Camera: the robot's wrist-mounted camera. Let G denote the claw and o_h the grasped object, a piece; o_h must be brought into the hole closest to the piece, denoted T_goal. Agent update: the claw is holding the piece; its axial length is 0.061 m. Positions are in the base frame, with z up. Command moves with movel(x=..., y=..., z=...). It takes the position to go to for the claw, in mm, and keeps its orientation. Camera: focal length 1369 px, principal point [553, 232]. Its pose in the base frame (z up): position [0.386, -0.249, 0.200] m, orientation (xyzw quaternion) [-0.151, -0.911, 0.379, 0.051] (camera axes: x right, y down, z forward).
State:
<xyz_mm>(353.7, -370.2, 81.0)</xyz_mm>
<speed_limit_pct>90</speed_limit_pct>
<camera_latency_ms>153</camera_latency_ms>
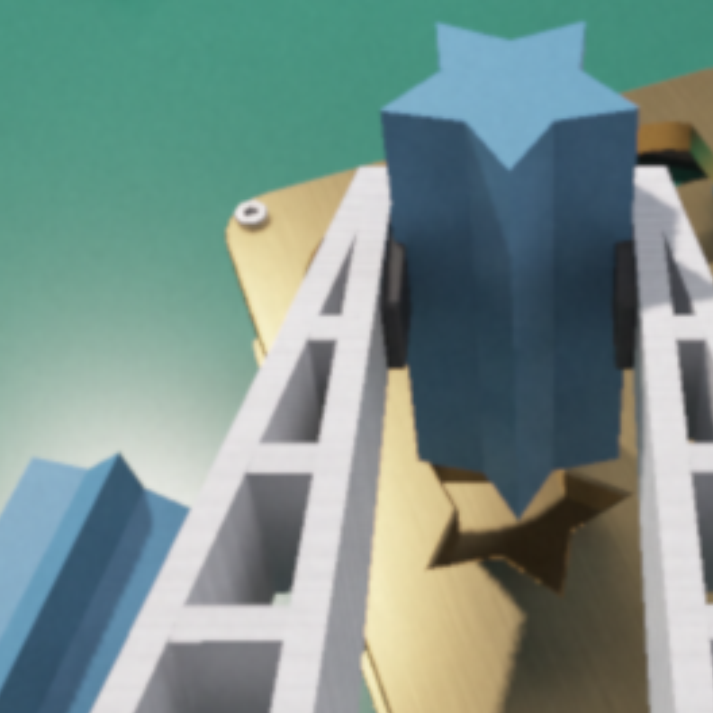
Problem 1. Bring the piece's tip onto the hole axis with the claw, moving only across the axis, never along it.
movel(x=355.6, y=-365.6, z=81.0)

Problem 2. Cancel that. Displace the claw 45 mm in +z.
movel(x=353.7, y=-370.2, z=126.0)
